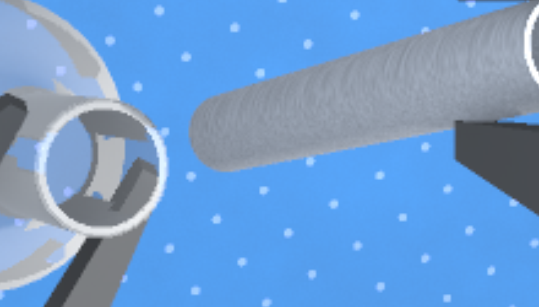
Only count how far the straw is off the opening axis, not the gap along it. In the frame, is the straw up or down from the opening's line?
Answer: It's up from the line in the frame.
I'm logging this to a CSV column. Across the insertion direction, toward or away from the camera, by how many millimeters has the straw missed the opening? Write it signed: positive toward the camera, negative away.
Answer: -15.2
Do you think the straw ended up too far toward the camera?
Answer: No
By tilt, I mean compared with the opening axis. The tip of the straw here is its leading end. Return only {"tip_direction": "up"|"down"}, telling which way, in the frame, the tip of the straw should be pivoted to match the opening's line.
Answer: {"tip_direction": "up"}
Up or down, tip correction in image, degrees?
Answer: Up 7°
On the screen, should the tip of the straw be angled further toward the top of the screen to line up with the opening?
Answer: Yes
